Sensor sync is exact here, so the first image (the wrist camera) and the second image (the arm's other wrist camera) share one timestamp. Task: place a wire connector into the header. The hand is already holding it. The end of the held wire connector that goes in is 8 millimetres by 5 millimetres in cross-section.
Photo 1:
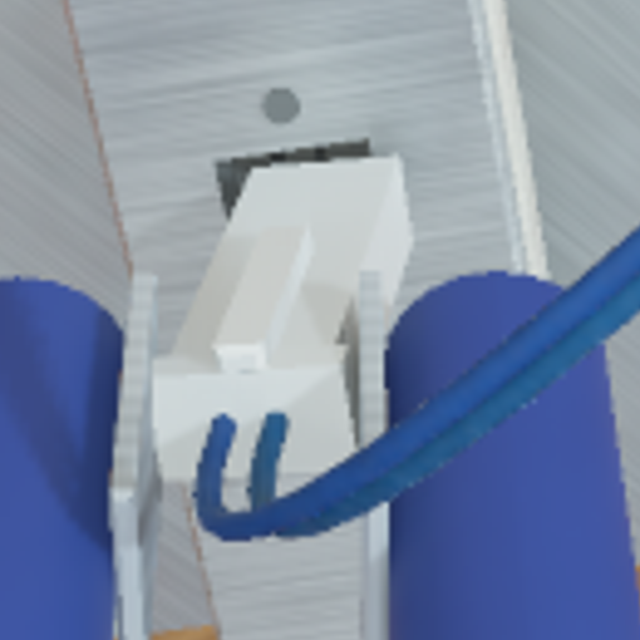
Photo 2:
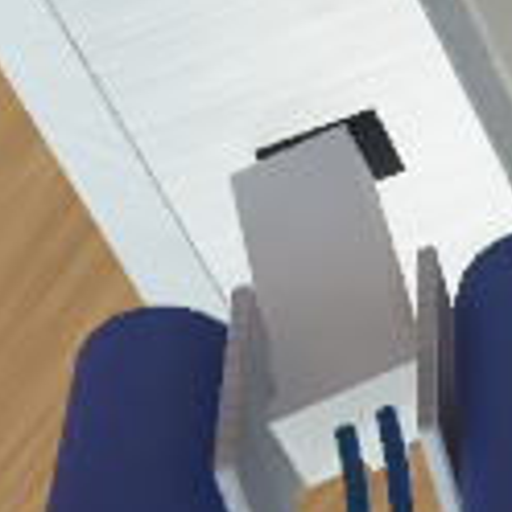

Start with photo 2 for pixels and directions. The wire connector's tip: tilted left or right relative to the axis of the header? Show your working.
Tip at [301, 174]
20 mm back along its center line: [353, 375]
If it were straight, that would be at [294, 368]
The difference has a component of 59.8 px right
At about 17.59 px/mm, that's 59.8 / 17.59 = 3.4 mm
Its rear end leans asin(3.4 / 20) = 10° that way, so its tip points left
So: Left
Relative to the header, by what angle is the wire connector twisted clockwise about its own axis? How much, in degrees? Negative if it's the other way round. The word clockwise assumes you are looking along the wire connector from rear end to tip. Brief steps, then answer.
Across its tip, its midline runs from [244, 200] to [358, 148]
Matched to the header, that would run from [244, 200] to [358, 148]
So it's rolled about 0°
So: 0
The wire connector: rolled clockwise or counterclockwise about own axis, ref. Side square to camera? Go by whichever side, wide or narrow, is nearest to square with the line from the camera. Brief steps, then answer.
Across its tip, its midline runs from [244, 200] to [358, 148]
Square to the camera, that would run from [240, 190] to [362, 158]
So it's rolled about 12° counterclockwise
So: Counterclockwise
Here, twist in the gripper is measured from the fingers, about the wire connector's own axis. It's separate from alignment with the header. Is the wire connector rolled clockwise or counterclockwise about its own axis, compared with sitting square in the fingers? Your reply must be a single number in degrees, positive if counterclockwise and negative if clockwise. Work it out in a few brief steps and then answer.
Across its tip, its midline runs from [244, 200] to [358, 148]
Square in the fingers, that would run from [241, 193] to [361, 155]
So it's rolled about 8° counterclockwise
So: +8
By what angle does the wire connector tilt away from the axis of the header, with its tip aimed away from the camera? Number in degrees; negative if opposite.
-2
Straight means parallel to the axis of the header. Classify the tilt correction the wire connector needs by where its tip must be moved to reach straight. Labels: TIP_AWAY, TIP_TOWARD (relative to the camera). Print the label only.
TIP_AWAY
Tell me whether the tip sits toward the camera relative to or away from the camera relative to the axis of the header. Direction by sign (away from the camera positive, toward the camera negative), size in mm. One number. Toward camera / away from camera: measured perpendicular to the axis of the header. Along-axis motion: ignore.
+0.5
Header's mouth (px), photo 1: [299, 193]
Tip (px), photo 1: [333, 201]
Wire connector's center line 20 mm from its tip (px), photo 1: [266, 380]
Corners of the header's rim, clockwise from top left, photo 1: [213, 161], [367, 138], [384, 224], [232, 246]
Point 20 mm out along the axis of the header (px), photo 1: [293, 400]
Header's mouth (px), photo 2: [330, 161]
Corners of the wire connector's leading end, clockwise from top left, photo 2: [228, 172], [343, 120], [373, 176], [260, 227]
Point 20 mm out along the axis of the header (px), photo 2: [326, 353]
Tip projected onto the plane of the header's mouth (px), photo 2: [301, 166]
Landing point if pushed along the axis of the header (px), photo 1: [334, 193]
